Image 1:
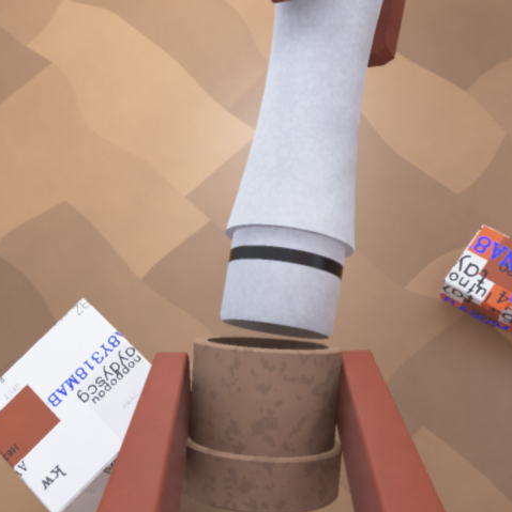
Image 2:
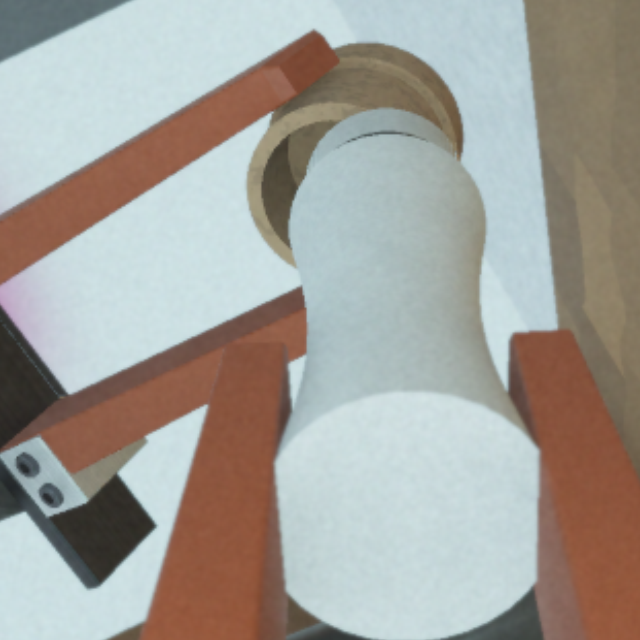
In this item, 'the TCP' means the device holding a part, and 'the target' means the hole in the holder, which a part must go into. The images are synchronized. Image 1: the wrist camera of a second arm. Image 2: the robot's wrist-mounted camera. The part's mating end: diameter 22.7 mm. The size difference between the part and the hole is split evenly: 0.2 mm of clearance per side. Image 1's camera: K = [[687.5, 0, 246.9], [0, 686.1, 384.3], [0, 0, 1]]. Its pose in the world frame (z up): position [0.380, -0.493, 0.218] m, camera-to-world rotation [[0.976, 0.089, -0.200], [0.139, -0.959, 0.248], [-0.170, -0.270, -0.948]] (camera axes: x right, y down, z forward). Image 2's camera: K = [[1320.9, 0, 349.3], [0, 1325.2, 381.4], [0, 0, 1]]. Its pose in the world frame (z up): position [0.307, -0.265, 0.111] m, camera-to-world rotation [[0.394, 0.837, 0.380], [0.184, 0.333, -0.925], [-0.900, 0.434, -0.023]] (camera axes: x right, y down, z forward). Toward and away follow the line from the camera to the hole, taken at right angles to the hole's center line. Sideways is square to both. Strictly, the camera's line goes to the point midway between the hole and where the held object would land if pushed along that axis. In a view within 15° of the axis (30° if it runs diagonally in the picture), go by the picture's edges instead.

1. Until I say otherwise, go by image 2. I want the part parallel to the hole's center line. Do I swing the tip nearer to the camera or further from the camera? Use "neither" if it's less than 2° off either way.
nearer

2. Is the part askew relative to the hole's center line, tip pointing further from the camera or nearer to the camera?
further

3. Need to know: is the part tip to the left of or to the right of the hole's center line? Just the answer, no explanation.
right

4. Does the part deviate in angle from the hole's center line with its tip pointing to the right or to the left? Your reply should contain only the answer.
left

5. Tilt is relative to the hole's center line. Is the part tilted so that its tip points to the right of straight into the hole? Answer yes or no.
no

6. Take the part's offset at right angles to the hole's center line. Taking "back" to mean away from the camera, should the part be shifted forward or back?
back

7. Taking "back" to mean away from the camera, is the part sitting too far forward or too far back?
too far forward

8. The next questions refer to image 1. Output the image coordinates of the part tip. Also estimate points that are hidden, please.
(275, 329)

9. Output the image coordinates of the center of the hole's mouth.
(267, 343)

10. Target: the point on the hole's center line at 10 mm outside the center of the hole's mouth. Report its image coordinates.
(271, 289)

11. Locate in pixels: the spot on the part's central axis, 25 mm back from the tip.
(295, 206)

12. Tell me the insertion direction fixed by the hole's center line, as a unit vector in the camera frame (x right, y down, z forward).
[-0.06, 0.99, 0.14]

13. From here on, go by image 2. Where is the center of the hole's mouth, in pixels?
(337, 196)

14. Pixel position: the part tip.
(384, 183)

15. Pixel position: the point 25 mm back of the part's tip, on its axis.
(389, 252)

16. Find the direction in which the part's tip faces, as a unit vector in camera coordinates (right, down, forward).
[0.00, -0.48, 0.88]

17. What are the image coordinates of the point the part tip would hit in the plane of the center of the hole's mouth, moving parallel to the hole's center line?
(387, 178)

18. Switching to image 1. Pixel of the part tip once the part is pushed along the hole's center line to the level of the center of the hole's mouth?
(274, 340)
